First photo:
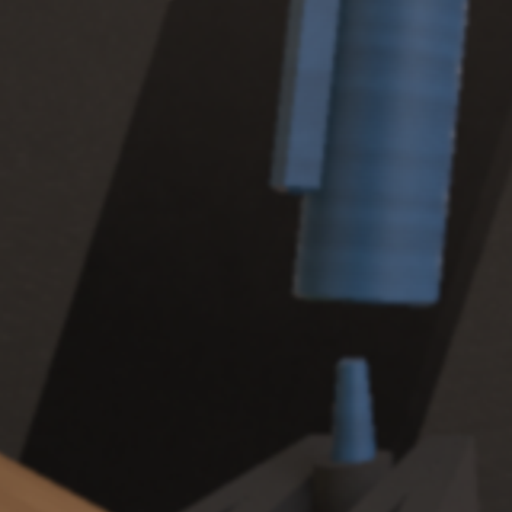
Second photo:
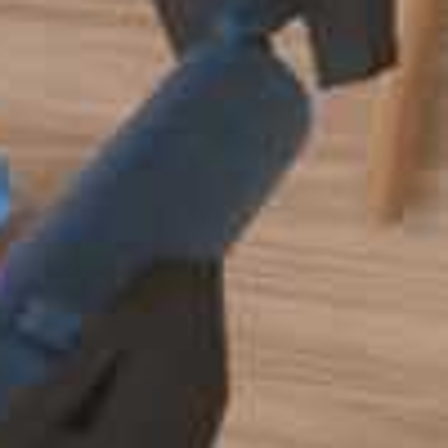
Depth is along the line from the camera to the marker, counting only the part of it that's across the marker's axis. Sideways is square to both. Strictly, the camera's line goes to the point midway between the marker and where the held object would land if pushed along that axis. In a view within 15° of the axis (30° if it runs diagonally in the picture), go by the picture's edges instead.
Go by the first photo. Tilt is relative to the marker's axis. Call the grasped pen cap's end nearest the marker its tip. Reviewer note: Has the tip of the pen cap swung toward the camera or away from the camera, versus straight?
The tip has swung 5° toward the camera.

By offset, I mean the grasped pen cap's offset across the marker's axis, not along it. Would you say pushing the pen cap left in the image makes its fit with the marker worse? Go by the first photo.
No

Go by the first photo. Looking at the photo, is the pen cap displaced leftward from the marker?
No

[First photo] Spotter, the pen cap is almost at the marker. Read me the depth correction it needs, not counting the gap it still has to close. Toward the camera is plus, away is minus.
+4.9 mm

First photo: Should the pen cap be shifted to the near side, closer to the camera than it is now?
Yes

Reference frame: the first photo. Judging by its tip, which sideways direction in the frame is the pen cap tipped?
Left

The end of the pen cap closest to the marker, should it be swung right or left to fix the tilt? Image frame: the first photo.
It should be swung right.
